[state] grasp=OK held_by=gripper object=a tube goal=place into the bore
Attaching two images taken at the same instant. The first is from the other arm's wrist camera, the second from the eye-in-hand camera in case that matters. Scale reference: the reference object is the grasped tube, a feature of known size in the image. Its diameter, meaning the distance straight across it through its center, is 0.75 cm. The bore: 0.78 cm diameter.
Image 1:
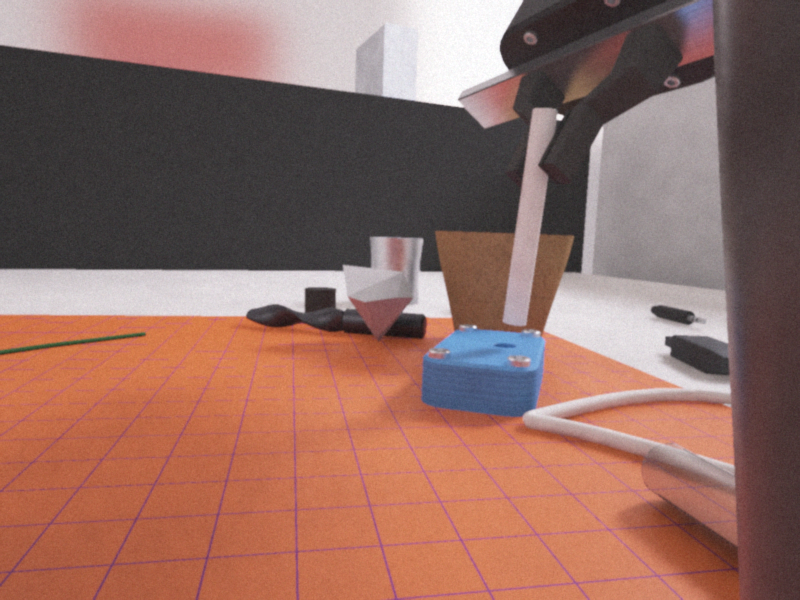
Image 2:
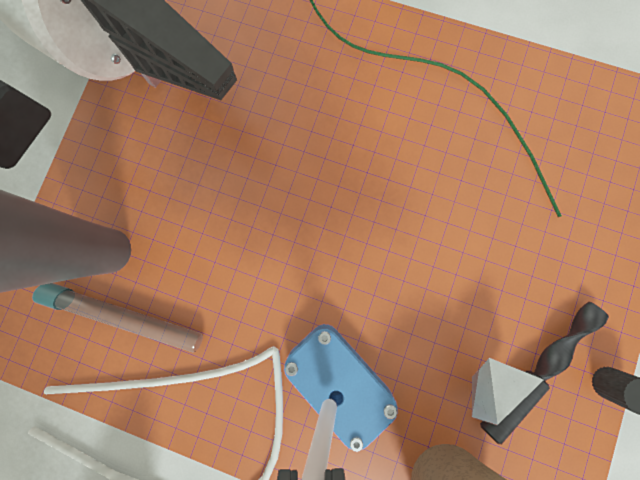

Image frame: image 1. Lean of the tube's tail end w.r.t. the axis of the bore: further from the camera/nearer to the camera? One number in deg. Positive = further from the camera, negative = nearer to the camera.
-4
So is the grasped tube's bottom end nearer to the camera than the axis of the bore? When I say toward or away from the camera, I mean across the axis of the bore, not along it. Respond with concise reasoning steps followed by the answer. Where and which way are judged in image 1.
Image 1: tip at (514, 322), bore at (504, 345)
Image 2: tip at (329, 407), bore at (336, 398)
Let g be the gap along the axis, d the offset away from image 1's camera, and s the offset to the right in image 1
s ≈ 2.8 mm
In image 1 it looks 7.7 mm out along the axis: 0.98 g + 0.19 d = 7.7
In image 2 it looks -3.6 mm across the axis (right is positive): 0.72 d - 0.69 s = -3.6
Solving: g = 8.3 mm, d = -2.3 mm
=> Yes
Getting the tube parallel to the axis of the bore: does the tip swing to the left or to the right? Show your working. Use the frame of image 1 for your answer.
Tip at (514, 322)
50 mm back along its center line: (536, 169)
If it were straight, that would be at (523, 169)
The difference has a component of 13.0 px to the right
At about 3.22 px/mm, that's 13.0 / 3.22 = 4.0 mm
Its tail end leans asin(4.0 / 50) = 5° that way, so its tip points to the left
=> Right
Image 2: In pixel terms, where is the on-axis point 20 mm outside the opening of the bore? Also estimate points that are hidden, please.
(337, 418)
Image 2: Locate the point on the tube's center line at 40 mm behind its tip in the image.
(317, 462)
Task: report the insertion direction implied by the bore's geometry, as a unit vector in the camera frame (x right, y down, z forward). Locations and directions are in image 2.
[0.03, 0.09, 1.00]
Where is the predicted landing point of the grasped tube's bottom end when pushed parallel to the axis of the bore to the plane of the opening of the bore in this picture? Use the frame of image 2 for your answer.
(329, 399)
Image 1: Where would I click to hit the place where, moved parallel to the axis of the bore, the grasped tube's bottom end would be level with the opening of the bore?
(512, 347)
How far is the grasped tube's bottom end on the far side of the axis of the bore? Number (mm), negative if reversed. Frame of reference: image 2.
0.5
